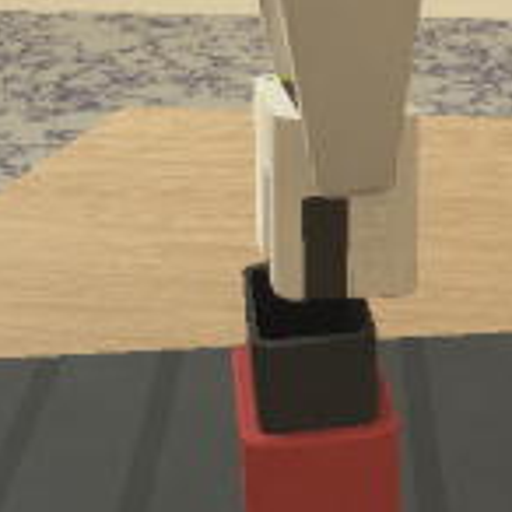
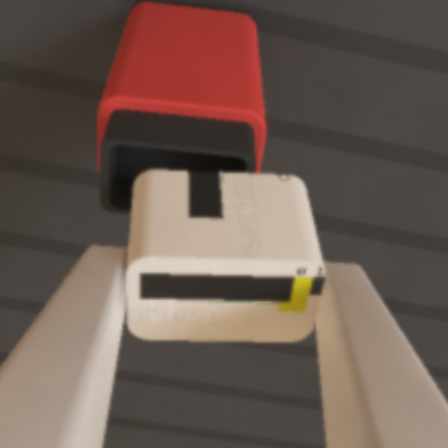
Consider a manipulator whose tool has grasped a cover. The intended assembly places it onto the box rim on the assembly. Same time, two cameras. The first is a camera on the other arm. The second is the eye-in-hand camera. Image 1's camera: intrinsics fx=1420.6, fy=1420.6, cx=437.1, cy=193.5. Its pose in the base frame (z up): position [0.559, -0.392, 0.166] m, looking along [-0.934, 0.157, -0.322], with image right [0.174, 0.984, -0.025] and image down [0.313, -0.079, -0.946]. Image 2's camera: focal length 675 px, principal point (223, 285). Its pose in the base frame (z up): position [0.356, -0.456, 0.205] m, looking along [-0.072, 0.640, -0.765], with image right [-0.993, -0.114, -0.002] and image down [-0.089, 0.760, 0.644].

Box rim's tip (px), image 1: (305, 298)
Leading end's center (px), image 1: (333, 261)
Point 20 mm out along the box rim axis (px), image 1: (298, 173)
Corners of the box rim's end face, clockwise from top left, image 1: (241, 265), (351, 255), (378, 336), (252, 348)
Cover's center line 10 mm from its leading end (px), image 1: (333, 201)
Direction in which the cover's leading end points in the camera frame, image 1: [-0.02, 0.97, 0.26]
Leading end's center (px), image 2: (218, 213)
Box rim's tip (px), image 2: (176, 183)
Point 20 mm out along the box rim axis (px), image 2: (170, 239)
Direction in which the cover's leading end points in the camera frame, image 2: [-0.05, -0.69, 0.72]
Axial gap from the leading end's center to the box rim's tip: 1.9 mm
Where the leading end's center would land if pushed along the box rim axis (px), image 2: (218, 208)
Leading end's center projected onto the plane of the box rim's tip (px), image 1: (333, 272)

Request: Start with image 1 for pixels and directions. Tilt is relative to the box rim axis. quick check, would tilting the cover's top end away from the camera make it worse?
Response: yes

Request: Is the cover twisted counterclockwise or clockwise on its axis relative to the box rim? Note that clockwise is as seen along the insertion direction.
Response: Counterclockwise

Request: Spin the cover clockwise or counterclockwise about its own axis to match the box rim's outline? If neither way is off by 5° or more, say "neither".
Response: neither

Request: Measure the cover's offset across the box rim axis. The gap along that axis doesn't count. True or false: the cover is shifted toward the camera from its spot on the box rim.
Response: False

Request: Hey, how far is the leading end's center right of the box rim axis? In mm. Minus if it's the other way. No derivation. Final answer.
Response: 4.5

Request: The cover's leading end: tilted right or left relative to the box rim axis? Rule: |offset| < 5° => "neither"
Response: neither
